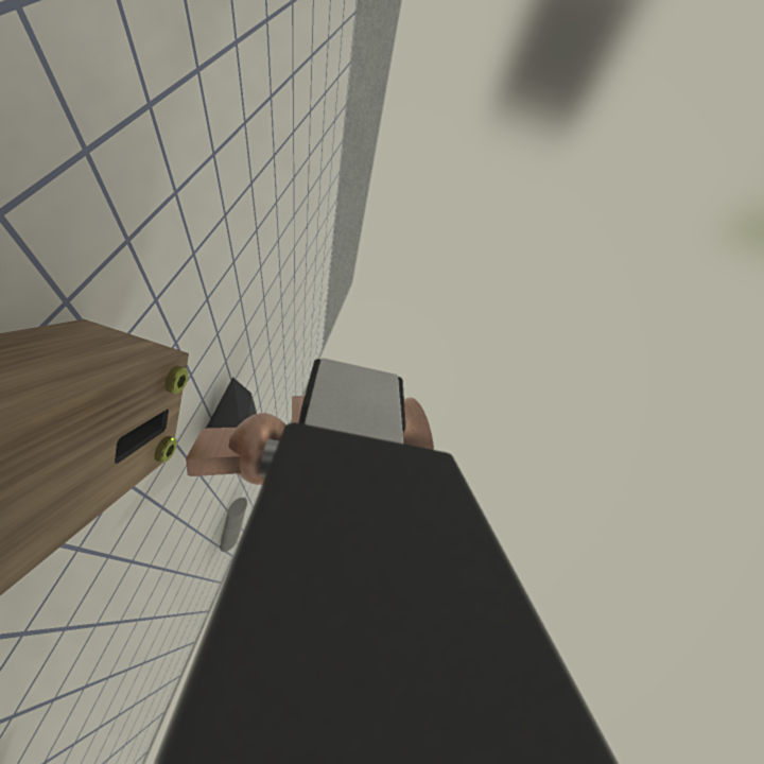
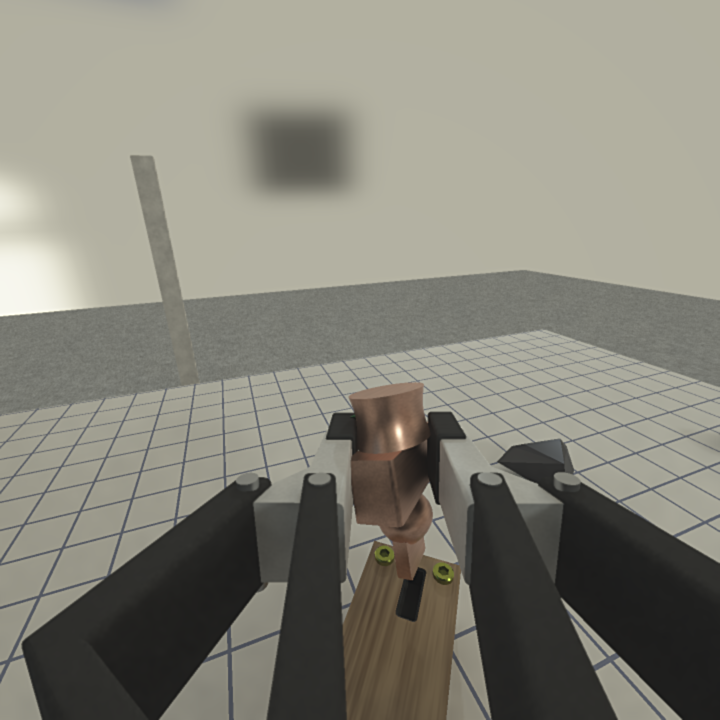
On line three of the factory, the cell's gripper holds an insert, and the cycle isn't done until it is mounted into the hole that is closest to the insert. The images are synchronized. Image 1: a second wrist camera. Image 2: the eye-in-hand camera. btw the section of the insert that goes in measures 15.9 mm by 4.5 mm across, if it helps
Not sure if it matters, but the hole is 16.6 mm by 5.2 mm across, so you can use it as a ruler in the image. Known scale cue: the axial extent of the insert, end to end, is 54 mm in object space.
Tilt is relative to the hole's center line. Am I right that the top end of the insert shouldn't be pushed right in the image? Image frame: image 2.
No

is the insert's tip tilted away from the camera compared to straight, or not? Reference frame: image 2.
no

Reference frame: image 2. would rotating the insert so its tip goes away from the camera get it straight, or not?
yes

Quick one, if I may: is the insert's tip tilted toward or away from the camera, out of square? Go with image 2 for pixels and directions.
Toward

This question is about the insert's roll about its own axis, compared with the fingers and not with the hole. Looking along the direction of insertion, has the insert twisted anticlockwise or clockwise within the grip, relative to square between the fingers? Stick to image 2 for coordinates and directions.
clockwise

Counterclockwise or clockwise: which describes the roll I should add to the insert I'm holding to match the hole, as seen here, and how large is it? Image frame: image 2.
Counterclockwise, 3°.
